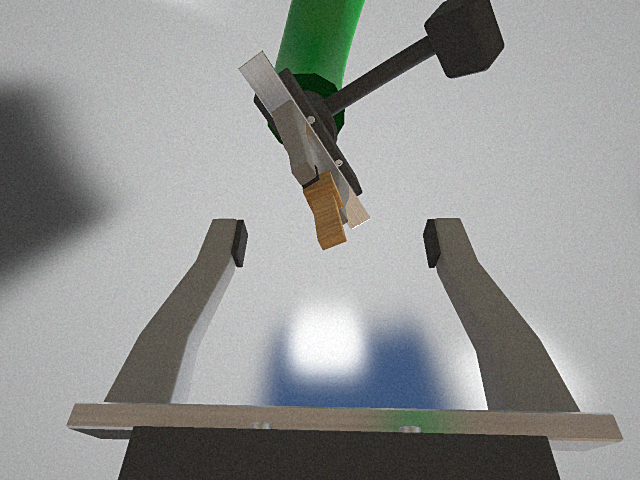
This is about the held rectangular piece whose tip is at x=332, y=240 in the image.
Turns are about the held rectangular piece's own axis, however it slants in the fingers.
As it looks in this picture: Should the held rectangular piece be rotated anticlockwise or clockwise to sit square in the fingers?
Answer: anticlockwise

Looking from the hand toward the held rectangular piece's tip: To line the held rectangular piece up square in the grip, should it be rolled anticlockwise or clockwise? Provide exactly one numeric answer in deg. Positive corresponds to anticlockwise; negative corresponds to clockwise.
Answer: -10

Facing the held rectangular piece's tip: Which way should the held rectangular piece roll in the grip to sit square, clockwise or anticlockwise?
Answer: anticlockwise

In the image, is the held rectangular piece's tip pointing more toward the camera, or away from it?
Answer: toward
